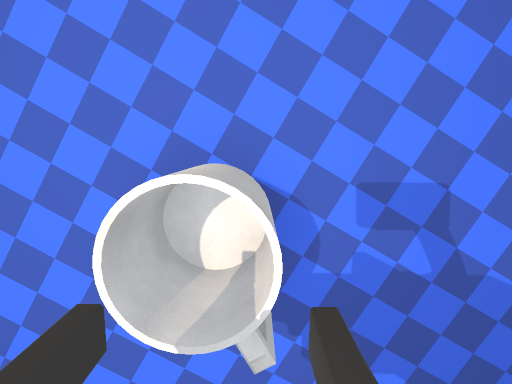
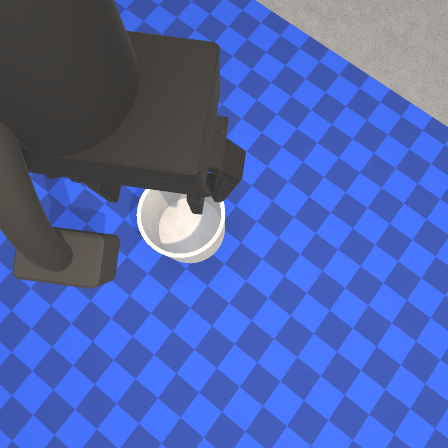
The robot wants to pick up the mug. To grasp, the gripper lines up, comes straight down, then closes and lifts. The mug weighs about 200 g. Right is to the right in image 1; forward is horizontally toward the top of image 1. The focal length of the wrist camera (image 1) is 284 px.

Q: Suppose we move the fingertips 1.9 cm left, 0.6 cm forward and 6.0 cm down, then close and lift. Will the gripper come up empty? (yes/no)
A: yes
